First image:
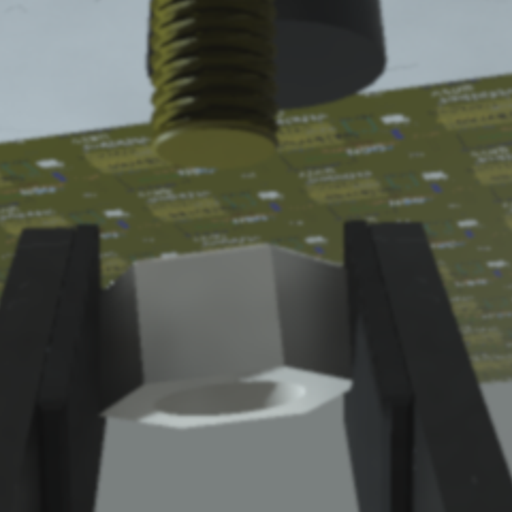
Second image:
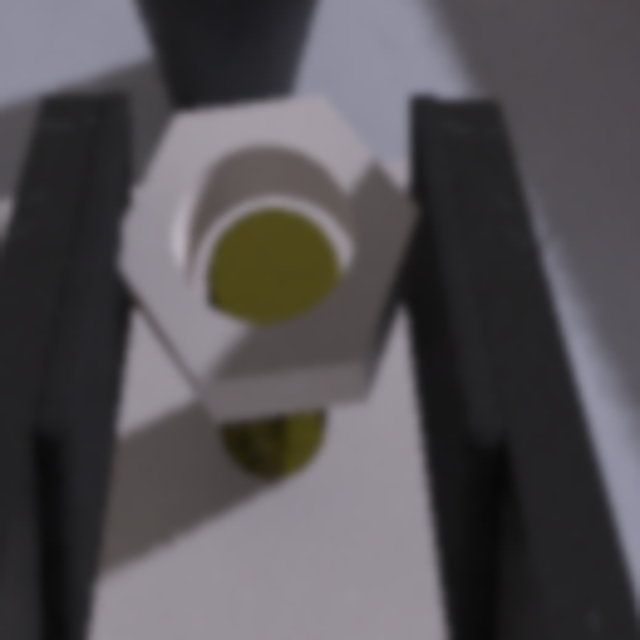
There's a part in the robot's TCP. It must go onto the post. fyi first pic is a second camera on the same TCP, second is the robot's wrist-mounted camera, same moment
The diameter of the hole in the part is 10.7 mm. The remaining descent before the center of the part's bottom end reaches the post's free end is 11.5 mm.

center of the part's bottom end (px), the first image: (216, 281)
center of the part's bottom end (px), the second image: (275, 279)
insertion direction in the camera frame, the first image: [-0.01, -0.93, 0.36]
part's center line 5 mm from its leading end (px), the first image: (224, 350)

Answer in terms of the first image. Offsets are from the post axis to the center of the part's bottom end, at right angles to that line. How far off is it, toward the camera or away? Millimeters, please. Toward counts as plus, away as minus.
+4 mm
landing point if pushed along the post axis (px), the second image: (274, 337)
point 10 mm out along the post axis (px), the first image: (217, 277)
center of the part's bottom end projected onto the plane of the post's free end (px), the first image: (214, 129)
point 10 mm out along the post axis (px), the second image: (274, 219)
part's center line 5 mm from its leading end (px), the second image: (268, 252)
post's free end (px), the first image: (215, 149)
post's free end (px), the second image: (274, 272)

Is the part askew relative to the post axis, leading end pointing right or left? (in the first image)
left
